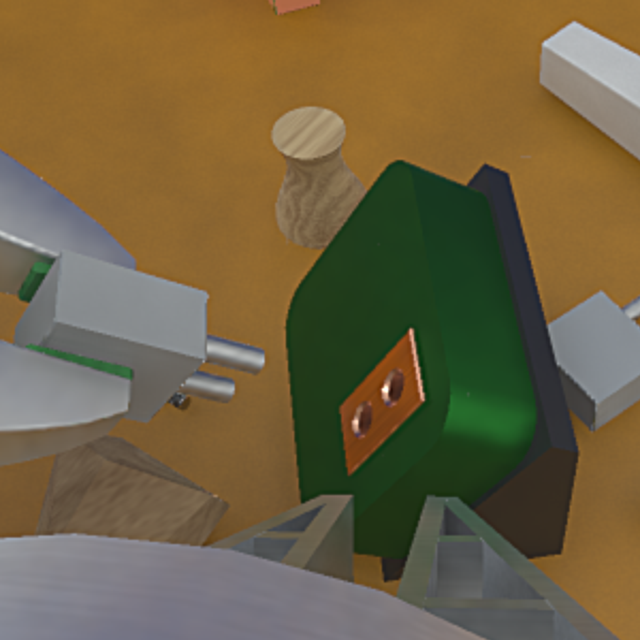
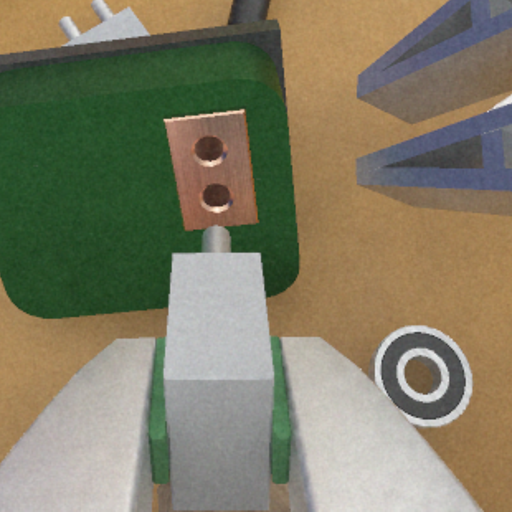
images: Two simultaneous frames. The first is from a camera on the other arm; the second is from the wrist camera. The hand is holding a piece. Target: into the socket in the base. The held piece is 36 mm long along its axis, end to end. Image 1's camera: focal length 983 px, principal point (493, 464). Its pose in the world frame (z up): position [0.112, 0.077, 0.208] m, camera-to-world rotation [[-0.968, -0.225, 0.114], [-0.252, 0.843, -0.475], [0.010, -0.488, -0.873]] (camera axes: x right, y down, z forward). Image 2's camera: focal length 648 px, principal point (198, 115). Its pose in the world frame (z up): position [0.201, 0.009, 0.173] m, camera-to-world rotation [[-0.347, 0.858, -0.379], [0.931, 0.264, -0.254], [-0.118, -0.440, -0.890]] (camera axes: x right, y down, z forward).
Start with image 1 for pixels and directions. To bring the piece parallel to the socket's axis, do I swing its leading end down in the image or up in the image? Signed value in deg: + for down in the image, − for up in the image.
-1.2

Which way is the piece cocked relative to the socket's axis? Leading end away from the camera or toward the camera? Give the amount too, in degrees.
away, 1.5°

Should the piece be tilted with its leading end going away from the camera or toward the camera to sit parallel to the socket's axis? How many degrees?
toward, 1.5°

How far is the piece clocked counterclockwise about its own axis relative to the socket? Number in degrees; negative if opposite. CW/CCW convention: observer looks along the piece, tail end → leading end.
-6.4

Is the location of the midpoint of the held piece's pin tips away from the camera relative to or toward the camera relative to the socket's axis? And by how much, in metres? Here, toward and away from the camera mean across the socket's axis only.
away, 0.0003 m

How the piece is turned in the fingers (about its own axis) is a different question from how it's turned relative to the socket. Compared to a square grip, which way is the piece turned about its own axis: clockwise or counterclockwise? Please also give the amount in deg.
0.0°
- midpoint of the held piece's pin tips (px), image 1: (243, 376)
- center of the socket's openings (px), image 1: (377, 403)
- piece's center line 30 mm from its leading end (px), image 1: (70, 333)
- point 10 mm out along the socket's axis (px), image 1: (332, 393)
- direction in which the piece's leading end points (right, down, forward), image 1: [0.78, 0.18, 0.60]
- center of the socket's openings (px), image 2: (212, 174)
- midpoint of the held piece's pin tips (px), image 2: (216, 264)
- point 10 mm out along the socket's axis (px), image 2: (213, 202)
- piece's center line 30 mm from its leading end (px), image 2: (219, 411)
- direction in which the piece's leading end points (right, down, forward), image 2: [0.01, -0.44, 0.90]
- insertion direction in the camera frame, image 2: [0.01, -0.47, 0.88]
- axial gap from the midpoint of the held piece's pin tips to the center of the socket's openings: 0.0275 m
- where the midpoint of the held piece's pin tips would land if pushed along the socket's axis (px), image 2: (214, 177)
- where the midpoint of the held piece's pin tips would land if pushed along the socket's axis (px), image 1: (376, 406)

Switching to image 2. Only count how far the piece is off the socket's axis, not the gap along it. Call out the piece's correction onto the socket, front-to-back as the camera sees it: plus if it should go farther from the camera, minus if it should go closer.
-0.6 mm

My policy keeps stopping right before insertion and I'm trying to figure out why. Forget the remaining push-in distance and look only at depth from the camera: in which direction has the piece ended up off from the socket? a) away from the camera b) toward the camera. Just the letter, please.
a
